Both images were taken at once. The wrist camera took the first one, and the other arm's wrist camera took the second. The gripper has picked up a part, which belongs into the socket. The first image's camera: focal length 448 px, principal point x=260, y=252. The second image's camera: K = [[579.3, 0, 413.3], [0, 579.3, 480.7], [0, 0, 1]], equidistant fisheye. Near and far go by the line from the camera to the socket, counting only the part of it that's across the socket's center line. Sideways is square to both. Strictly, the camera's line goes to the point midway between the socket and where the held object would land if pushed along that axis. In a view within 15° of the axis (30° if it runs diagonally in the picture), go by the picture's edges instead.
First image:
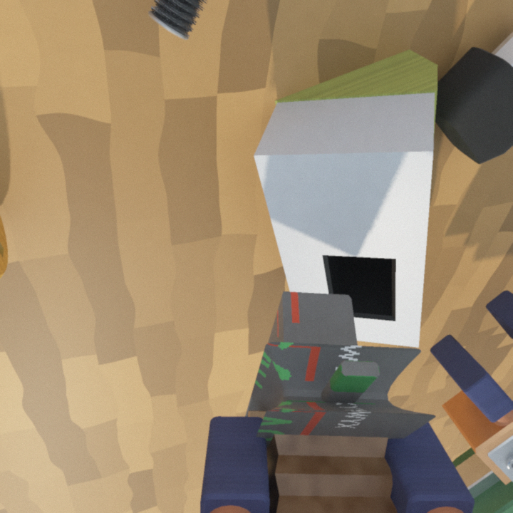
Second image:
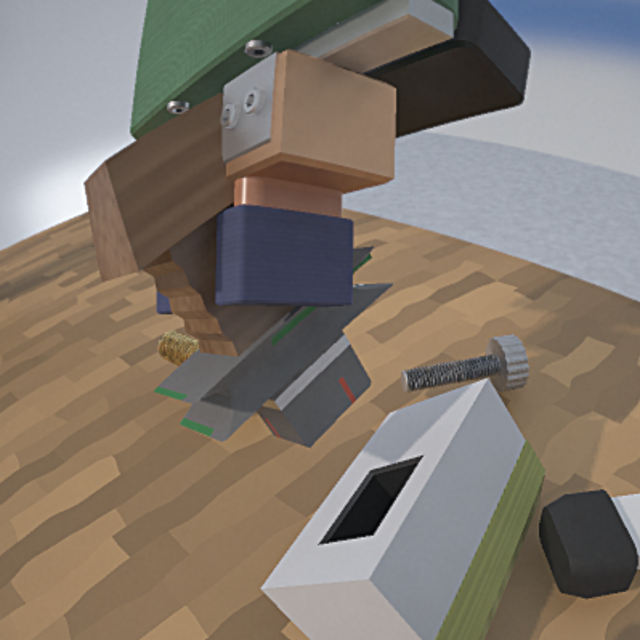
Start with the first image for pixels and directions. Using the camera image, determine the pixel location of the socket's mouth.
x=360, y=289
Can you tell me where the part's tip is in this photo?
x=305, y=317
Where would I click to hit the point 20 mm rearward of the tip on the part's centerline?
x=312, y=411
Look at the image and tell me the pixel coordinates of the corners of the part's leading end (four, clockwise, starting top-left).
x=283, y=291, x=348, y=294, x=324, y=339, x=269, y=336
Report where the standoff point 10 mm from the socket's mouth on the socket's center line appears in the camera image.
x=356, y=322
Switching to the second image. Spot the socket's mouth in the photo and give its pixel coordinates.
x=371, y=499
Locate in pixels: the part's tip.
x=324, y=411
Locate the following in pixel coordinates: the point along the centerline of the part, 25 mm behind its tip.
x=268, y=325
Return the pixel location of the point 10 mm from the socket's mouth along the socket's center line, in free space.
x=344, y=464
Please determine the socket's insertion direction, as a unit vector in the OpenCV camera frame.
[0.53, 0.74, 0.41]
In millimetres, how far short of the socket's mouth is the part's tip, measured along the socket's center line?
18 mm
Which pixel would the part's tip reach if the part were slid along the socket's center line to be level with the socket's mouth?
x=368, y=470
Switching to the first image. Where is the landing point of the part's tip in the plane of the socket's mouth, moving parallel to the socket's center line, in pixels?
x=320, y=255
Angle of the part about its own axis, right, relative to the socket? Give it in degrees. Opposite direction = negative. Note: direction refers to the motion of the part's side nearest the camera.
19
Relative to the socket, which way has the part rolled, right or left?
Right
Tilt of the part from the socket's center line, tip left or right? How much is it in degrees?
15° left
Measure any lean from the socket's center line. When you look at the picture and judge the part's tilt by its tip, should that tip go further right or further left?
The tip should go further right.
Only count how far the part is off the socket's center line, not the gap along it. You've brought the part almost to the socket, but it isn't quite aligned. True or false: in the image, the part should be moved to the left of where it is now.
False
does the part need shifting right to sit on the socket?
yes
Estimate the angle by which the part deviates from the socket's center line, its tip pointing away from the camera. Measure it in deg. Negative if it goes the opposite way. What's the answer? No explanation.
-5
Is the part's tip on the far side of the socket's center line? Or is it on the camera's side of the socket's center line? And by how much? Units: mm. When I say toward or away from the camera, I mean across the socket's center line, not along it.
10 mm to the camera's side
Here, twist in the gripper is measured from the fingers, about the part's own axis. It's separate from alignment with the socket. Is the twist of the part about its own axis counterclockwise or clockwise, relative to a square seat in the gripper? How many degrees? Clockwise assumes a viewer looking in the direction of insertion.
4° clockwise
